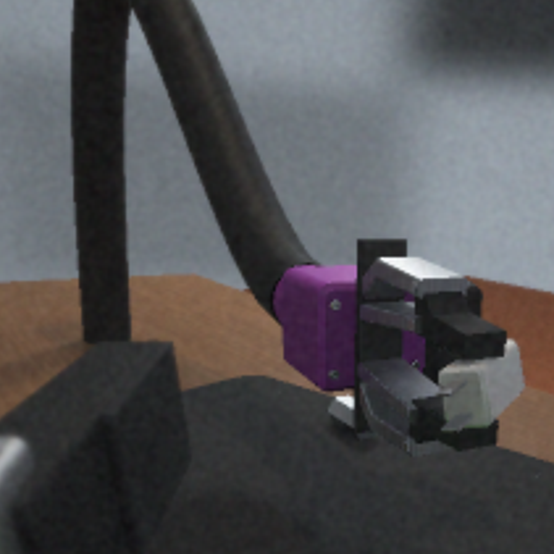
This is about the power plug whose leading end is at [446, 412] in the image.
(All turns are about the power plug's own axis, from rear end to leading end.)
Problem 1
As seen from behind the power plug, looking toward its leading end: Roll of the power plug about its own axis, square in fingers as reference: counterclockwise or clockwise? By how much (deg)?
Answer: 15 degrees clockwise
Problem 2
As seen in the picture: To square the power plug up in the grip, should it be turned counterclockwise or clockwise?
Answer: clockwise
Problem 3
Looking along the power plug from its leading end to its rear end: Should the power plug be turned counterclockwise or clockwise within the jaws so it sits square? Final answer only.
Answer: clockwise
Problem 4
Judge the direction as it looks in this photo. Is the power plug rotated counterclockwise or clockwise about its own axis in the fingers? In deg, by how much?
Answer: 15 degrees counterclockwise
